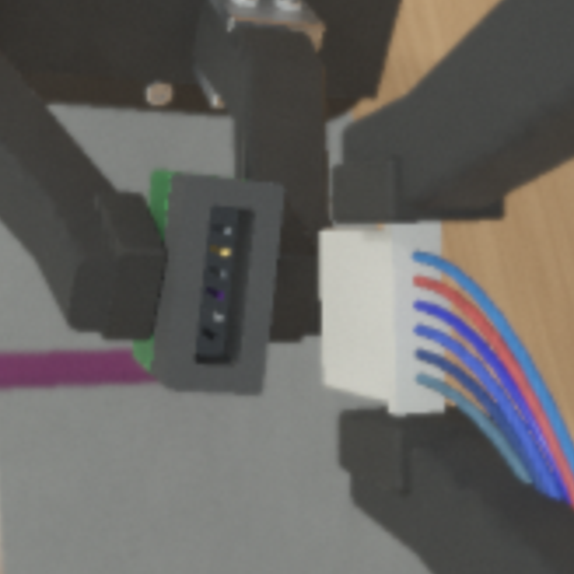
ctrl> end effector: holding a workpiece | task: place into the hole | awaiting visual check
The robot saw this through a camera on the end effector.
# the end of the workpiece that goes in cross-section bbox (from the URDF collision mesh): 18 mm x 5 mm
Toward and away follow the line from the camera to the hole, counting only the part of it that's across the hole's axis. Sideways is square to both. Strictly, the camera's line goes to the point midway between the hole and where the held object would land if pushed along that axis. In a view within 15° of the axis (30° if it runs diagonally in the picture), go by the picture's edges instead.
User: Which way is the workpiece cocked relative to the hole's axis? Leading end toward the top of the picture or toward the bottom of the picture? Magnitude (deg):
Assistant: 5 degrees down
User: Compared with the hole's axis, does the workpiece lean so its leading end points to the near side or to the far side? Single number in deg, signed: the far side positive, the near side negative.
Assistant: -3
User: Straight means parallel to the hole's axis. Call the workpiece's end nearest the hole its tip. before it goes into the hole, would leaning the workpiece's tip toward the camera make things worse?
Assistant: yes
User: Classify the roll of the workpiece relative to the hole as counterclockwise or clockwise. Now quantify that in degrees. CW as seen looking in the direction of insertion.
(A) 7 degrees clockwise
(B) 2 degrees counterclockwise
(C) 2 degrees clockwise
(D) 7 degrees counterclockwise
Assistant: D
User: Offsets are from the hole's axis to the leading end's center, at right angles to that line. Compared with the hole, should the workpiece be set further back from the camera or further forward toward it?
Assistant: Further forward
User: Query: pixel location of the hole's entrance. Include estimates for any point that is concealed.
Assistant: (224, 286)
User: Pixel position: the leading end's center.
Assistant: (340, 306)
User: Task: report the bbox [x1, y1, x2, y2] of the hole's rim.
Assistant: [194, 204, 255, 367]
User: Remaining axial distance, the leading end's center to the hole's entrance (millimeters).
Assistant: Can't tell exactly when looking along the axis: probably 0 to 4 mm. A look from the side would help.
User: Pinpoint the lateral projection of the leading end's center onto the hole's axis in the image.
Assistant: (226, 287)
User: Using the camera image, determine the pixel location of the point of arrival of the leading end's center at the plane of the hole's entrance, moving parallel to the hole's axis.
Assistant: (338, 305)
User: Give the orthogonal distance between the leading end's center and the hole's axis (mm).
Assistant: 14
